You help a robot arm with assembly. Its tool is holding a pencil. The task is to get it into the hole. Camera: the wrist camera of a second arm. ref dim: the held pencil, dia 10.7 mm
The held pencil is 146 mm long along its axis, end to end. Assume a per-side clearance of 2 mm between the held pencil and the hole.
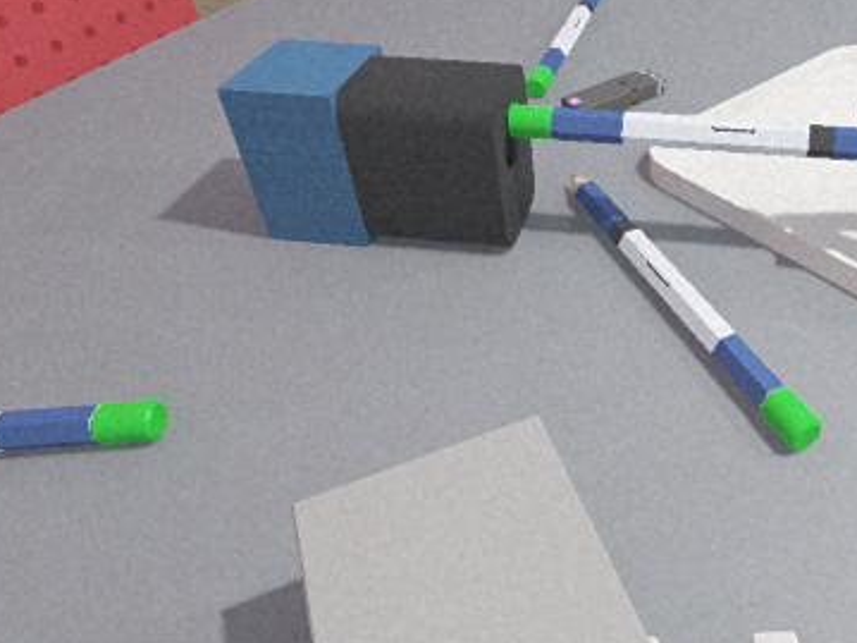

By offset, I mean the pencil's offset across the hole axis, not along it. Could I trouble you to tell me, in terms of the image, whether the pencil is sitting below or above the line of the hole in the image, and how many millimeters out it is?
Above, 8.5 mm
